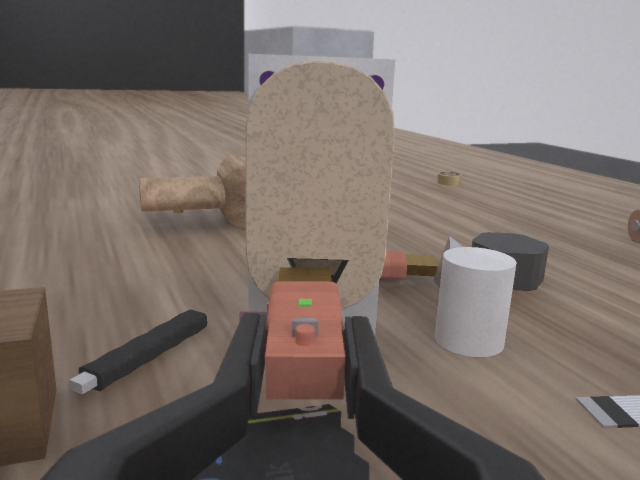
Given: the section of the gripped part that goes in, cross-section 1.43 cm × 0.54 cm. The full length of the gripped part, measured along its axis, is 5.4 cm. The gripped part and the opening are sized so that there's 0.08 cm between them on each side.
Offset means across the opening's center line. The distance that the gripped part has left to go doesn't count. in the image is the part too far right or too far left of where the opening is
too far left

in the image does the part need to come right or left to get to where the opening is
right
